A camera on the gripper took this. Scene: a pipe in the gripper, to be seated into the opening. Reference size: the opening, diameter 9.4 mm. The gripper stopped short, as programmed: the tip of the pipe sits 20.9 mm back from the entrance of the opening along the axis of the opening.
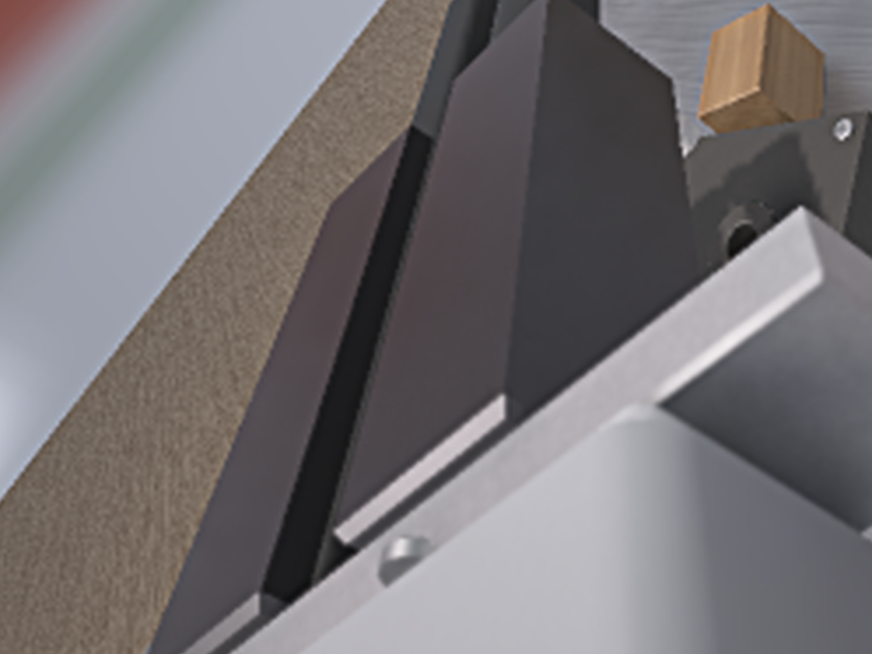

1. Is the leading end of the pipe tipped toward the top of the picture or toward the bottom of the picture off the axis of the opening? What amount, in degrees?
Hard to tell from this view: somewhere between 1 degree up and 27 degrees down. I'd look again from closer, or from another side.
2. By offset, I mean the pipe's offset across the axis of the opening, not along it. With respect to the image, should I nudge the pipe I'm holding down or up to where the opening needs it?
down
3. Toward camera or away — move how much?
11 mm toward the camera.
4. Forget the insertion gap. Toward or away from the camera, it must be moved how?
Toward the camera
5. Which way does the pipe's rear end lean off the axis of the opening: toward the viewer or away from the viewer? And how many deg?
Can't tell exactly from this view: somewhere between 16 degrees toward and 12 degrees away. A closer look or another angle would help.
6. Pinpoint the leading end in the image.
(686, 140)
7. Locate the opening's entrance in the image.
(739, 240)
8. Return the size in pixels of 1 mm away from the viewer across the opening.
2.7
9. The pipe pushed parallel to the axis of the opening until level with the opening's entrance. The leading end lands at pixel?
(742, 186)
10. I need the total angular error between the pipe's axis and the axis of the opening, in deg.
5
